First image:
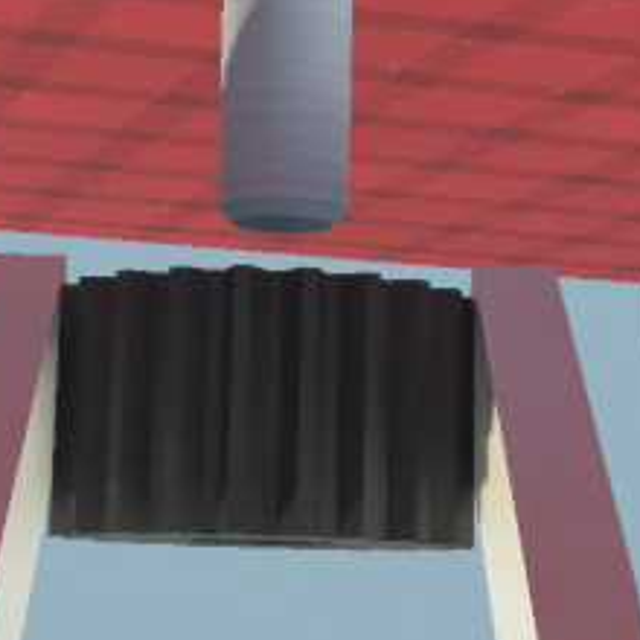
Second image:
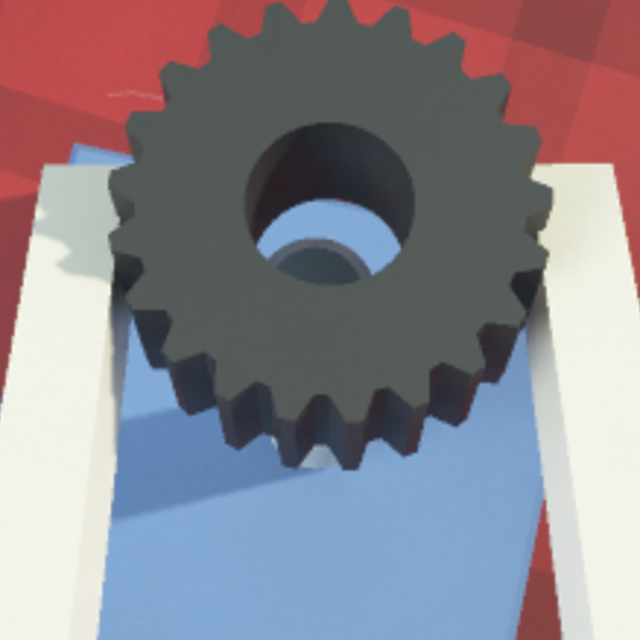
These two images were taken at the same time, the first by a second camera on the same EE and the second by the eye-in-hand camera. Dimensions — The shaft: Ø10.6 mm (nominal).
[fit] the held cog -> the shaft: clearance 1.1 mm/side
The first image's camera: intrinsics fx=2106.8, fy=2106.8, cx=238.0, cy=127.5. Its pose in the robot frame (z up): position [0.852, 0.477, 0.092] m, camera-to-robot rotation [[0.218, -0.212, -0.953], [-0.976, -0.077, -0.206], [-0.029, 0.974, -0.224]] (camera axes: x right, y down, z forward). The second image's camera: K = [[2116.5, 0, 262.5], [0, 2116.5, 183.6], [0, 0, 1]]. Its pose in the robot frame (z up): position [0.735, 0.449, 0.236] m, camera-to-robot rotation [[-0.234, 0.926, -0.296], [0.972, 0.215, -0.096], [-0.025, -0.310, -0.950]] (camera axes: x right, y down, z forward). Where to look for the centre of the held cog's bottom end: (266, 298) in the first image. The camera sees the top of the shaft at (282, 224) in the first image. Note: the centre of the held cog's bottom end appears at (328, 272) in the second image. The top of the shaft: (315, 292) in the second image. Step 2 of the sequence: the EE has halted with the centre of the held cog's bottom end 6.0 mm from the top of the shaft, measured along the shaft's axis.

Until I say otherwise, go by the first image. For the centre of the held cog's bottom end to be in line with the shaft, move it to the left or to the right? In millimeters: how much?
1.1 mm right
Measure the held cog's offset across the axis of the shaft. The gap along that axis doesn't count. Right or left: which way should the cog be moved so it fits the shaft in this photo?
right
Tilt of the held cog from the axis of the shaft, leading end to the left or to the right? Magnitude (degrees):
0°
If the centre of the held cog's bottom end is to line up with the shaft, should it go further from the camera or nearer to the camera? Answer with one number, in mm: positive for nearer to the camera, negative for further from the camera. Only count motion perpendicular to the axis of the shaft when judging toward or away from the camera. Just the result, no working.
0.1
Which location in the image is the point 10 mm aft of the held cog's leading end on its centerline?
(263, 424)
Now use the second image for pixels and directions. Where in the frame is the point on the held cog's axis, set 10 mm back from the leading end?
(329, 238)
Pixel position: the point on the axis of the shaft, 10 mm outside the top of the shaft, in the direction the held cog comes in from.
(314, 260)
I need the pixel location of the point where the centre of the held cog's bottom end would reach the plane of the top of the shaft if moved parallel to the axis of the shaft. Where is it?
(328, 291)
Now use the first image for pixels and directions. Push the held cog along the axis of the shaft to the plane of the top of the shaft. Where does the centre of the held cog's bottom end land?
(268, 224)
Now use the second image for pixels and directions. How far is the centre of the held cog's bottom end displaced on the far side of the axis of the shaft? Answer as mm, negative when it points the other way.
0.1
